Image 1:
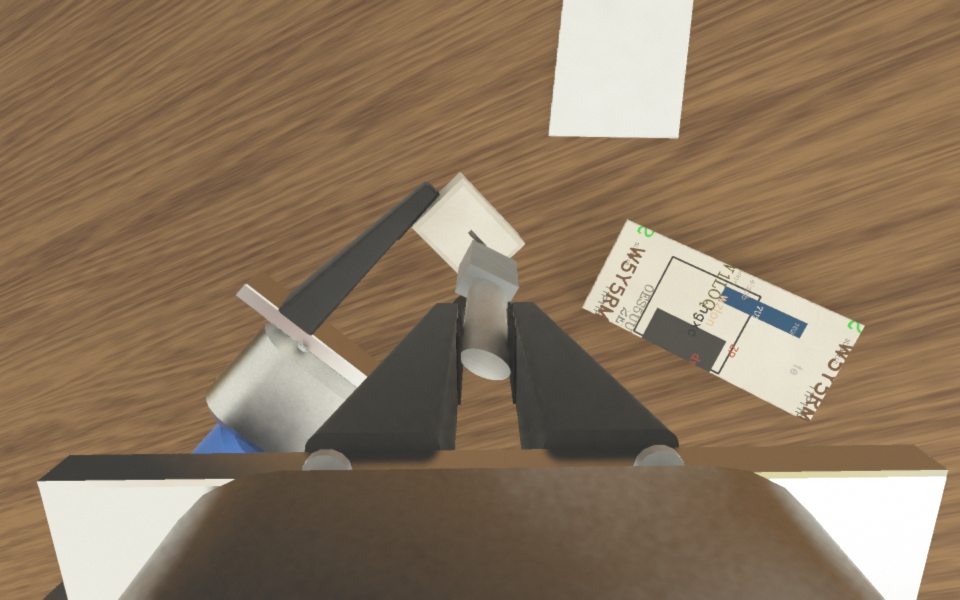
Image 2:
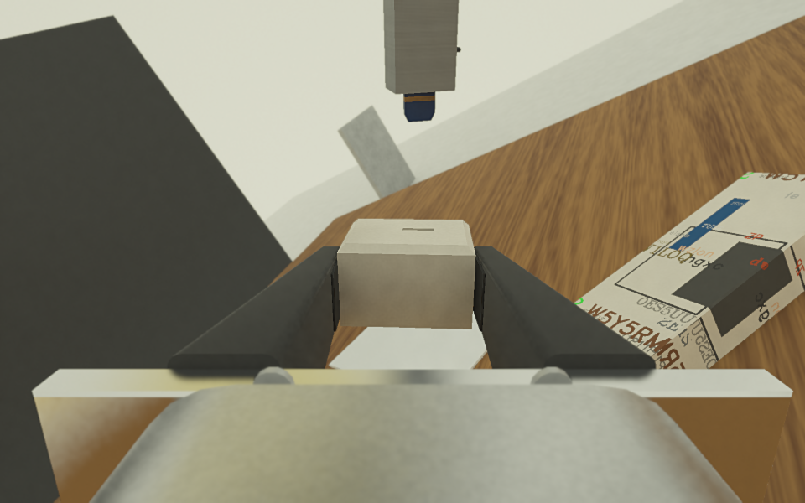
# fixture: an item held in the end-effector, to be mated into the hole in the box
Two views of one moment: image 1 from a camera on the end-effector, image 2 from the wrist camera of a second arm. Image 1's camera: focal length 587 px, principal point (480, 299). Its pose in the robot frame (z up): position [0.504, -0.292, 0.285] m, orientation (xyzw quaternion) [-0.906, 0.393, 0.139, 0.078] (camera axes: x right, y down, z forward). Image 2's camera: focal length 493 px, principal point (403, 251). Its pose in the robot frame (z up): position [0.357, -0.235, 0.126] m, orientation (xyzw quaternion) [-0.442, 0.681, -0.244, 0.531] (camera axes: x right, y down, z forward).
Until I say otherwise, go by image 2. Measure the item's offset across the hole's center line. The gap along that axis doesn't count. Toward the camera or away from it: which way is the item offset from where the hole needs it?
Away
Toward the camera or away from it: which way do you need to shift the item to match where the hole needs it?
Toward
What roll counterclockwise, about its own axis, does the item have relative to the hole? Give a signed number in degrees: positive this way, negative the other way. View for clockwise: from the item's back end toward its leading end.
20
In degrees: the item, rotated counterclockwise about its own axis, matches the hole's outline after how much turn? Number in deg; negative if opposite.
-20
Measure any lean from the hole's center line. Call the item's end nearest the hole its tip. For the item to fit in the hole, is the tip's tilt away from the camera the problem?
Yes
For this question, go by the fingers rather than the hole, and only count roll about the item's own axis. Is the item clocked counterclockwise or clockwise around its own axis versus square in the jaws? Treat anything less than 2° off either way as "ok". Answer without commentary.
Clockwise
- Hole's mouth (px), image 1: (477, 239)
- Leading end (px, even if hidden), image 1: (487, 254)
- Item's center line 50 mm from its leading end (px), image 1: (486, 326)
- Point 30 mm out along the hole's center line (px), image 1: (484, 260)
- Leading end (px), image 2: (419, 121)
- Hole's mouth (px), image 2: (418, 229)
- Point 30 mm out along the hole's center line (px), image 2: (419, 109)
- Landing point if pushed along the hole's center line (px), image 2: (418, 227)
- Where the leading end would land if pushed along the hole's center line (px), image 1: (480, 236)
